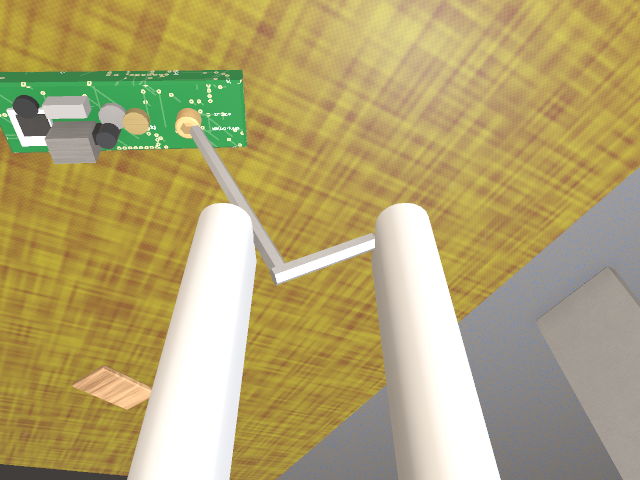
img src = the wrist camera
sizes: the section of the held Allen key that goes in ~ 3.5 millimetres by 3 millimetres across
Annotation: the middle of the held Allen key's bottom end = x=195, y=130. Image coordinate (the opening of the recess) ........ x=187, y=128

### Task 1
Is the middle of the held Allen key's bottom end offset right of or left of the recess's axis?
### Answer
Right

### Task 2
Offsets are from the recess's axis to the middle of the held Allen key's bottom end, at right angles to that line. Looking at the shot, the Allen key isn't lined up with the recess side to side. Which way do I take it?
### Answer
Left

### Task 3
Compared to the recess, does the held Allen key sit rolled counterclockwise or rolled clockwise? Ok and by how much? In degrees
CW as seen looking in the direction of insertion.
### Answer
Counterclockwise, 2°

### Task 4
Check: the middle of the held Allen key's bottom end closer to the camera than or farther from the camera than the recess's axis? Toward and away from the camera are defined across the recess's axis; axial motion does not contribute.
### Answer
Closer

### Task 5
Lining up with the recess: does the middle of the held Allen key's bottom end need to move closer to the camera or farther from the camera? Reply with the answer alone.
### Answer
Farther

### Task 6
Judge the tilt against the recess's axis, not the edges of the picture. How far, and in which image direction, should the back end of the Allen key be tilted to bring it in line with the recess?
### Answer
19° to the left

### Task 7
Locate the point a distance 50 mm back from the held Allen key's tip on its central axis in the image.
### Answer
x=267, y=249

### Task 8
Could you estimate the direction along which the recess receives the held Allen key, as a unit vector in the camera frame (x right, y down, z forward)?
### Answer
[-0.11, -0.68, 0.73]

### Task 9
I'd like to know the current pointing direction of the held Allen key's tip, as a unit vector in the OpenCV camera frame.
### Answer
[-0.45, -0.61, 0.65]

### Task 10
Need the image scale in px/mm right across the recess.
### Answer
3.9

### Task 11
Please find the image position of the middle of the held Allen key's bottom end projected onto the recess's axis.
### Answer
x=186, y=133

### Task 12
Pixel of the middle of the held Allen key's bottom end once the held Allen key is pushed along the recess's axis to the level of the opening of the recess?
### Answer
x=196, y=125
